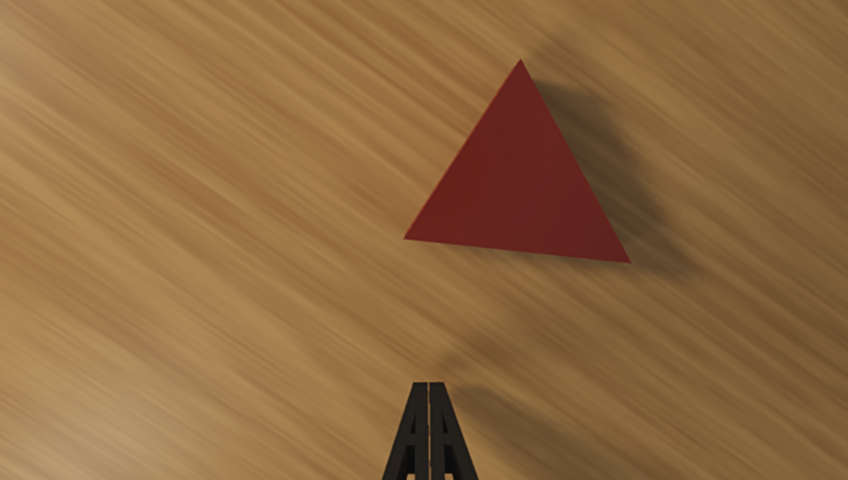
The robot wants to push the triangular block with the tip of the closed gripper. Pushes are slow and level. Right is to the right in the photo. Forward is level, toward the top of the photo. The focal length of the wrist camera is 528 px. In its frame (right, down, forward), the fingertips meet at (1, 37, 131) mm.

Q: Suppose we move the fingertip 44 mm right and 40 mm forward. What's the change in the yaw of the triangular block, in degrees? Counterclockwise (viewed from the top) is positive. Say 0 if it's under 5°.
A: 19
